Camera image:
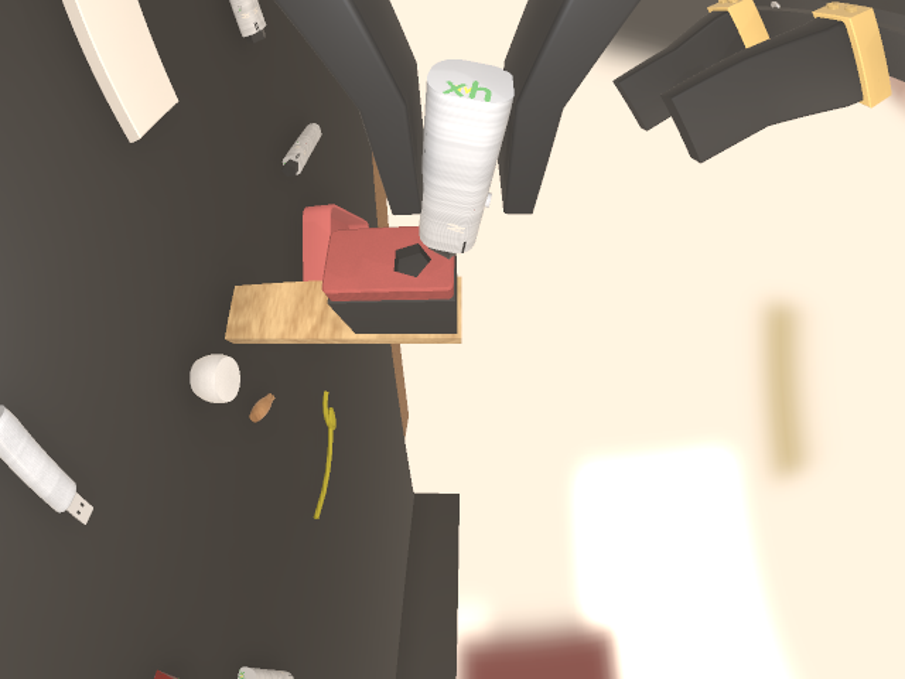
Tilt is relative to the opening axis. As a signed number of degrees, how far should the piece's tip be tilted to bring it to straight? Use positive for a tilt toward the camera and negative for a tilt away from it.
+4.0°
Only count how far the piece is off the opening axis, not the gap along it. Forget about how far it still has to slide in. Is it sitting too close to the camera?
Yes
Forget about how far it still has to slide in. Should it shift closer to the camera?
No
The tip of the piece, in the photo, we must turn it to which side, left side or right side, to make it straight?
right
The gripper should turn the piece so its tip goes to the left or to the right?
So the tip goes to the right.
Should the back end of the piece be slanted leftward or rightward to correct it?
It should be slanted leftward.
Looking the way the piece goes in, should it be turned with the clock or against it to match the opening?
Against it
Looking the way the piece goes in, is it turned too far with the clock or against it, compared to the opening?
With it
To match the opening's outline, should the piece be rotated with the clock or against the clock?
against
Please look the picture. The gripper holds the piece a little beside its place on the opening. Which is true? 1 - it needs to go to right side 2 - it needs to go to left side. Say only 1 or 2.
2
